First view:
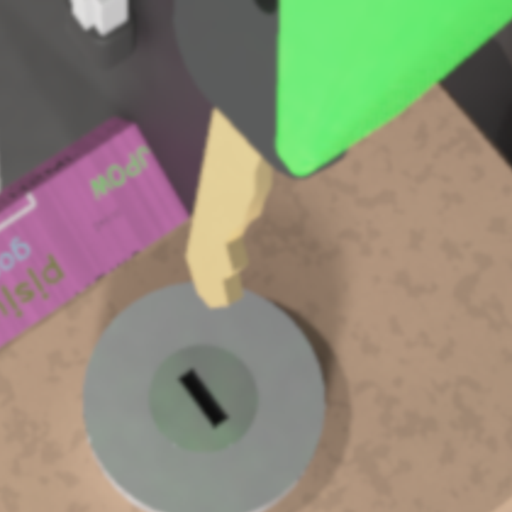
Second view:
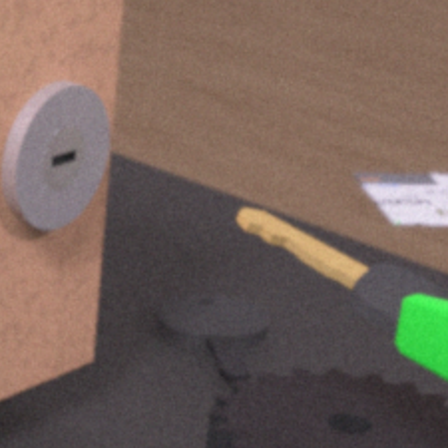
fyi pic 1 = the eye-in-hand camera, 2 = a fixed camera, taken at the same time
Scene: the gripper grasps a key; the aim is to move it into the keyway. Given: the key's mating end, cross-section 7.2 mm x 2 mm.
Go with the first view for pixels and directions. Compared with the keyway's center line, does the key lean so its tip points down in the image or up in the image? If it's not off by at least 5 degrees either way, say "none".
Down
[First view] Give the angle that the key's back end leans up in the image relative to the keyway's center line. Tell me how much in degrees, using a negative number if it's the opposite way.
19.8
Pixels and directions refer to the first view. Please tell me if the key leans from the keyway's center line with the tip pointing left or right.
Left
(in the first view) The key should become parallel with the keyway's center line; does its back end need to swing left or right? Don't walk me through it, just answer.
Left
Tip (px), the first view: (211, 296)
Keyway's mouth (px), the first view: (203, 398)
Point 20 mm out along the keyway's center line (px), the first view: (206, 354)
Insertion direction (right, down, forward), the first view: [0.03, 0.41, 0.91]
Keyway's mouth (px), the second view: (63, 158)
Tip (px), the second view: (240, 213)
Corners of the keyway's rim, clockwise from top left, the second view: (51, 156), (76, 149), (75, 160), (51, 168)
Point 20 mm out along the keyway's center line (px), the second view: (143, 183)
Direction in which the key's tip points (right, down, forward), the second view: [-0.82, -0.50, 0.27]
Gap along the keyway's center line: 43 mm
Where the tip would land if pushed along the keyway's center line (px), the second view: (63, 158)
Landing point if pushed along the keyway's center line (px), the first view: (204, 399)
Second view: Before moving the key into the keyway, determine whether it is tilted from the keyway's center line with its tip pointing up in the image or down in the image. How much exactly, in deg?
Up, 10.9 degrees
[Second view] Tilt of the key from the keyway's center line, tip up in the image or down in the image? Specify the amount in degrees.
Up, 10.9 degrees
